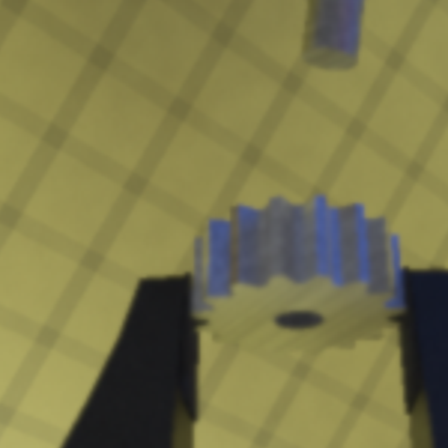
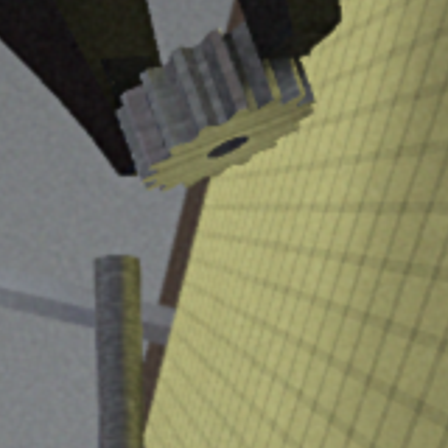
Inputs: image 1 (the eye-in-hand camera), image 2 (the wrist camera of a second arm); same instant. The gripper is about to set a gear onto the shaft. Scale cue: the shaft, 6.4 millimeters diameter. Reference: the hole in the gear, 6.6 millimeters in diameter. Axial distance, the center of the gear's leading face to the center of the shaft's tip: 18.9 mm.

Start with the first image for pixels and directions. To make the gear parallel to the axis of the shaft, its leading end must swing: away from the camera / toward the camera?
Toward
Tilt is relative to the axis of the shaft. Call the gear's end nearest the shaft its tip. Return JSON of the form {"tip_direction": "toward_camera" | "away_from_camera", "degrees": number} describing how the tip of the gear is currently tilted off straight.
{"tip_direction": "away_from_camera", "degrees": 19}
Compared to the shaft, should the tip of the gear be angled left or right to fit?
Right.
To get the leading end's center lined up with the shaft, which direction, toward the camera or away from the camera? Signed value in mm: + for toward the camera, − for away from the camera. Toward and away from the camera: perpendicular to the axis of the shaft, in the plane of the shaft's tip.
19.2
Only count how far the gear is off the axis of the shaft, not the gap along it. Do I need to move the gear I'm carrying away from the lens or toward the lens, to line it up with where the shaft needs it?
I need to move it toward the lens.
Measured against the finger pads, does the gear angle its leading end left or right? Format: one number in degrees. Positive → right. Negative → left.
0
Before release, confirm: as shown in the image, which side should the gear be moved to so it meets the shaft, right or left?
Right
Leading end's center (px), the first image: (296, 247)
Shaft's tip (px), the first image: (329, 59)
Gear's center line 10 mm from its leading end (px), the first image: (298, 316)
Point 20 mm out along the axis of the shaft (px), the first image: (308, 233)
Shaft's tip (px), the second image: (117, 261)
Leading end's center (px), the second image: (227, 147)
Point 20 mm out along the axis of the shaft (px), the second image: (113, 112)
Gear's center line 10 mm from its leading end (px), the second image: (203, 81)
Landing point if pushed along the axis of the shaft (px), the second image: (229, 276)
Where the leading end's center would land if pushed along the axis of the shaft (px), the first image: (313, 110)
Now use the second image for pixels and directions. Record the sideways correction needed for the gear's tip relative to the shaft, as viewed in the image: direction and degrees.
Left, 20°
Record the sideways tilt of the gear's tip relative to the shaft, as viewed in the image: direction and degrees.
Right, 20°
